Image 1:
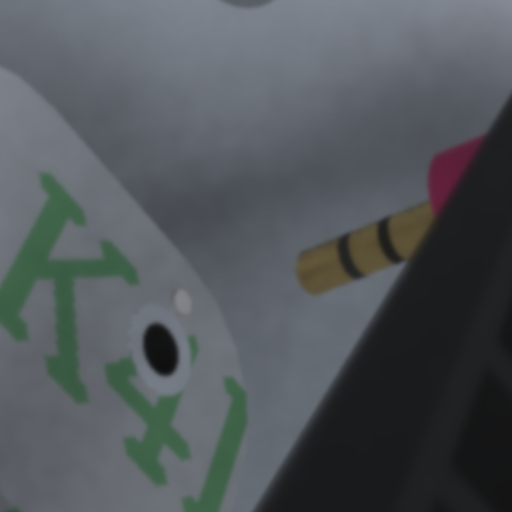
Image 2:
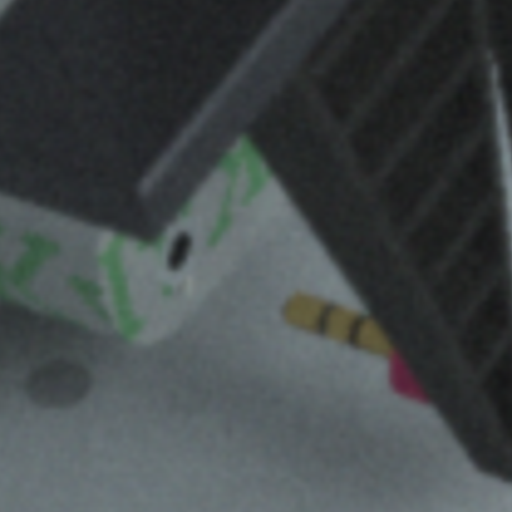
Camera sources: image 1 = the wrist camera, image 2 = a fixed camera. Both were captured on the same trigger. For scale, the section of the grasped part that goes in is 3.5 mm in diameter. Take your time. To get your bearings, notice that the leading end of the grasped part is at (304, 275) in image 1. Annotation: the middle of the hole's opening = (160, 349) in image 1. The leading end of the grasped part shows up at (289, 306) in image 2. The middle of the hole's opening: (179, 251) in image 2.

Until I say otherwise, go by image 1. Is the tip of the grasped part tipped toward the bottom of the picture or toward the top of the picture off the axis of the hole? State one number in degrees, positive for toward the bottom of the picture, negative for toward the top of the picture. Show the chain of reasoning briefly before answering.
Tip at (304, 275)
10 mm back along its center line: (416, 230)
If it were straight, that would be at (416, 230)
The difference has a component of 0.0 px toward the top of the picture
At about 13.65 px/mm, that's 0.0 / 13.65 = 0.0 mm
Its rear end leans asin(0.0 / 10) = 0° that way
Answer: 0

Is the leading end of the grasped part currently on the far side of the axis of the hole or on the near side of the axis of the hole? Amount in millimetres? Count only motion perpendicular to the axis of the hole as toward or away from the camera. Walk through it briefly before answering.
Image 1: tip at (304, 275), hole at (160, 349)
Image 2: tip at (289, 306), hole at (179, 251)
Let g be the gap along the axis, d the offset away from image 1's camera, and s the offset downward in image 1
s ≈ -1.1 mm
In image 1 it looks 11.3 mm out along the axis: 0.81 g + 0.59 d = 11.3
In image 2 it looks 1.6 mm across the axis (down is positive): 0.96 d + 0.27 s = 1.6
Solving: g = 12.5 mm, d = 2.0 mm
Answer: far side, 2.0 mm
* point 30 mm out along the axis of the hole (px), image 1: (498, 214)
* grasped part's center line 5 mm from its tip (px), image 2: (333, 321)
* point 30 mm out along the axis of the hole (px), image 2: (443, 341)
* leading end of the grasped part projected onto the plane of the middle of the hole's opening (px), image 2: (181, 269)
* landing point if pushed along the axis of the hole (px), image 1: (170, 329)
